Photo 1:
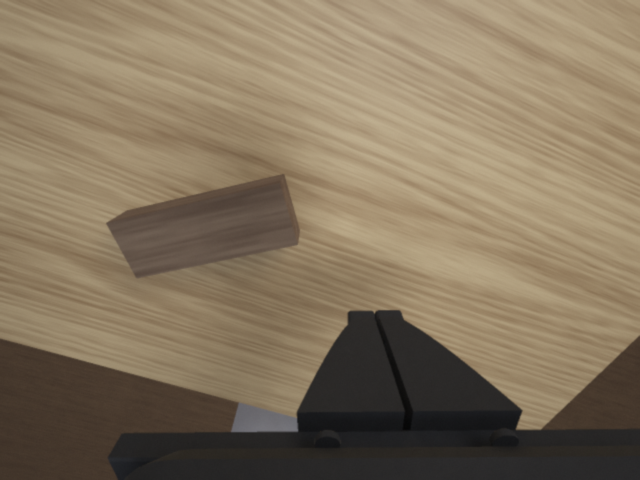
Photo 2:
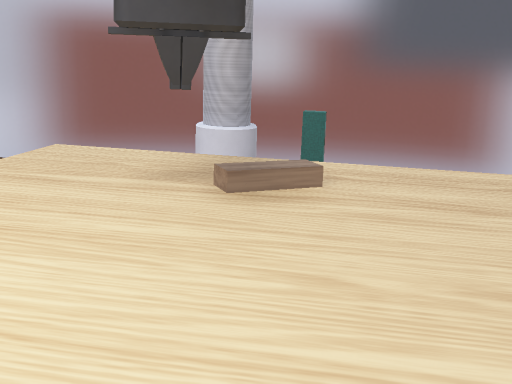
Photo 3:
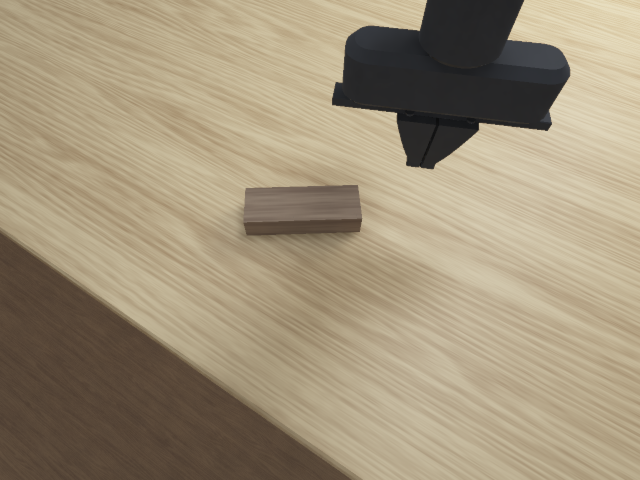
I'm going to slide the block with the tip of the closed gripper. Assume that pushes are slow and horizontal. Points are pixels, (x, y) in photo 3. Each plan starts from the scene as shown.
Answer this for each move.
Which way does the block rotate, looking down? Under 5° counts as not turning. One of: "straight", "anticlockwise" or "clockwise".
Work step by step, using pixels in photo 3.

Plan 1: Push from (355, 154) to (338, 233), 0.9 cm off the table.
Center of mass: (302, 210)
Looking along the push, its line passes 3.4 cm left of the center of mass.
Pushing on the left turns it clockwise.
Answer: clockwise

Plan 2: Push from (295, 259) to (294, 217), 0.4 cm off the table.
Center of mass: (302, 210)
Looking along the push, its line passes 0.8 cm left of the center of mass.
Pushing on the left turns it clockwise.
Answer: clockwise

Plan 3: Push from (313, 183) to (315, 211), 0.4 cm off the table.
Center of mass: (302, 210)
Looking along the push, its line passes 1.1 cm left of the center of mass.
Pushing on the left turns it clockwise.
Answer: clockwise

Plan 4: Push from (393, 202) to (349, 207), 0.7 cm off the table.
Center of mass: (302, 210)
The line of the push goes through the center of mass.
That leaves almost no lever to turn it.
Answer: straight

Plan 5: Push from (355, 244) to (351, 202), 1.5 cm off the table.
Center of mass: (302, 210)
Looking along the push, its line passes 4.2 cm right of the center of mass.
Pushing on the right turns it counterclockwise.
Answer: anticlockwise
